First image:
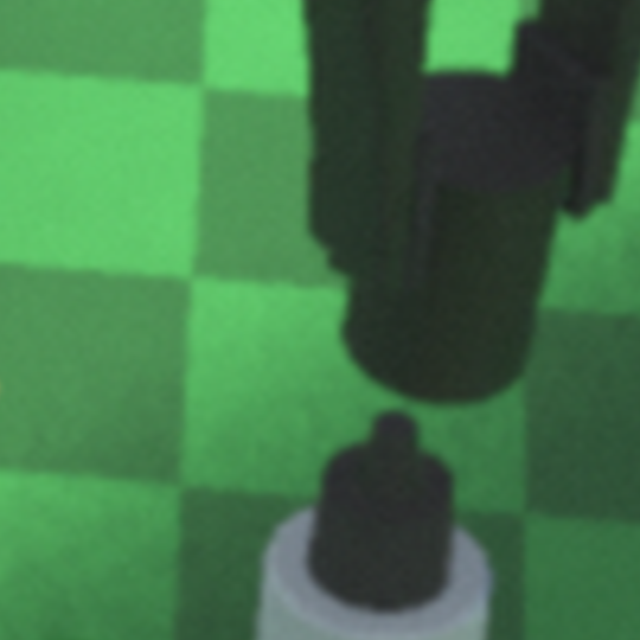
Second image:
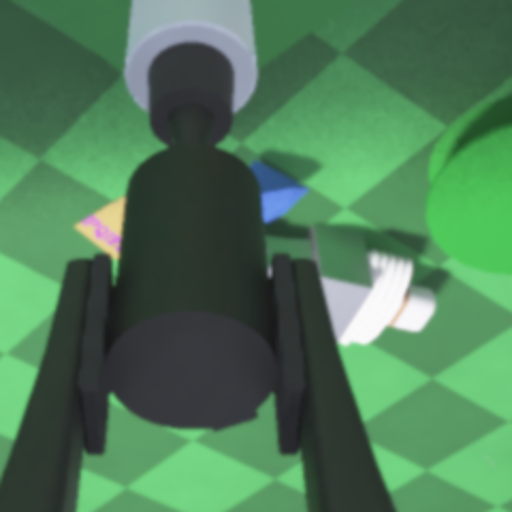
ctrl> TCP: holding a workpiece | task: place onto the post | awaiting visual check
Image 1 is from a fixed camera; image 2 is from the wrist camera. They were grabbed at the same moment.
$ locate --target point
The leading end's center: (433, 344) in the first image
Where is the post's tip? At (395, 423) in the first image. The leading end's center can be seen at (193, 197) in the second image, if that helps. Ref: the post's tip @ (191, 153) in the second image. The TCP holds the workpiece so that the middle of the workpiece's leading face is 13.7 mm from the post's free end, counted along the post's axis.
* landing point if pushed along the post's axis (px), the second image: (193, 131)

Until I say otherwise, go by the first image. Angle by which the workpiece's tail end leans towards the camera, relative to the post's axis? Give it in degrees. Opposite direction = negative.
3

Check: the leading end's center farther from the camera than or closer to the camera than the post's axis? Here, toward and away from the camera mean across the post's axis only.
closer

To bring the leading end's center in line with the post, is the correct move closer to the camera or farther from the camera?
farther

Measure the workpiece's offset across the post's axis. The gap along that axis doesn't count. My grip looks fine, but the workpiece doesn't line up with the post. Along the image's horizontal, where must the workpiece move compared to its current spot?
To the left of it.

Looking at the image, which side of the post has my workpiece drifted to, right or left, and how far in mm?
Right, 2.9 mm
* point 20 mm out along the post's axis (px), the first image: (414, 269)
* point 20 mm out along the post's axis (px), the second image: (190, 255)
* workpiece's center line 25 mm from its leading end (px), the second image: (191, 345)
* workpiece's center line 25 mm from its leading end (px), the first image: (473, 156)

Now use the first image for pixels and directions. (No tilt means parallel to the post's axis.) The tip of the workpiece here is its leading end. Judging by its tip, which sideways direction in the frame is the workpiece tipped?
Left

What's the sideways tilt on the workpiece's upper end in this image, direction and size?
Right, 4°
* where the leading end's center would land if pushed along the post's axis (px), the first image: (420, 448)
